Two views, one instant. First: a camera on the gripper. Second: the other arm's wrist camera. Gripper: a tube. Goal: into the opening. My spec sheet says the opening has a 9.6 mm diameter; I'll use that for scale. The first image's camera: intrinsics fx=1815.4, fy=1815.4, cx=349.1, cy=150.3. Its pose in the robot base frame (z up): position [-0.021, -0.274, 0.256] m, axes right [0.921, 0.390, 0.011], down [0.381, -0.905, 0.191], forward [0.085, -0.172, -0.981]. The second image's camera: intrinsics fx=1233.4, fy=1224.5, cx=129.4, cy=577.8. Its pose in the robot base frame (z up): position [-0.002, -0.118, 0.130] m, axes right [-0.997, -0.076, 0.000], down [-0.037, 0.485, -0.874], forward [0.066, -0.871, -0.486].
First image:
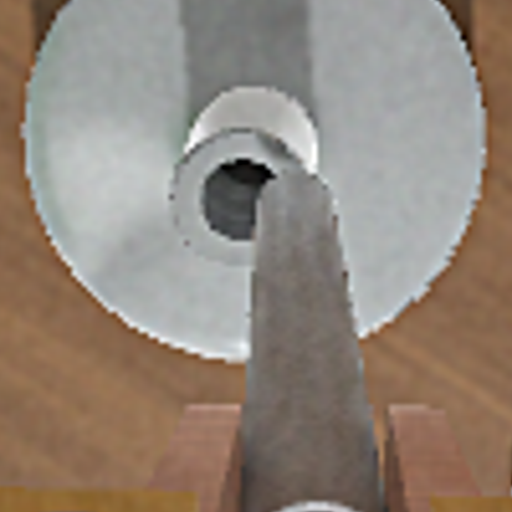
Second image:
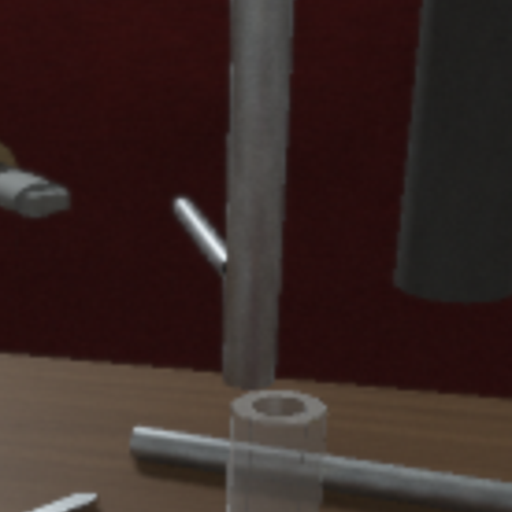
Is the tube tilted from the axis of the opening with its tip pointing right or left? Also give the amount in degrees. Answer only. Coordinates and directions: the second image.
Right, 1 degree
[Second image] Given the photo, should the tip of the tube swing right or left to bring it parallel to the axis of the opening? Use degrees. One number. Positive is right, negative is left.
-1
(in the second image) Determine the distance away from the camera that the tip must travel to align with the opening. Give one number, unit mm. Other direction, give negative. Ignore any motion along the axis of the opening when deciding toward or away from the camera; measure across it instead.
3
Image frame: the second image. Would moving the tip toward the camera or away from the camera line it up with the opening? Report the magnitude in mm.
Away, 3 mm
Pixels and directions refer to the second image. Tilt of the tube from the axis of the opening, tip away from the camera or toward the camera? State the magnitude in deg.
Away, 3 degrees
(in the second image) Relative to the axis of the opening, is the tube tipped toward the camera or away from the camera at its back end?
Toward
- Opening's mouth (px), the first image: (242, 200)
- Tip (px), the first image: (295, 209)
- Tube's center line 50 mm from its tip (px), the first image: (301, 319)
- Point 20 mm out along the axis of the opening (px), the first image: (233, 242)
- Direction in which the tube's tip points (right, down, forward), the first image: [-0.04, -0.15, 0.99]
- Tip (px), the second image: (248, 379)
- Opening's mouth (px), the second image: (279, 406)
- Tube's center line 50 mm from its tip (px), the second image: (260, 65)
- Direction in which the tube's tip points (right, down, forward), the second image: [0.01, 0.85, 0.53]
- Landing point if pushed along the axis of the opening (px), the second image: (247, 410)
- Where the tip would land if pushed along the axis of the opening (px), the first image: (296, 198)
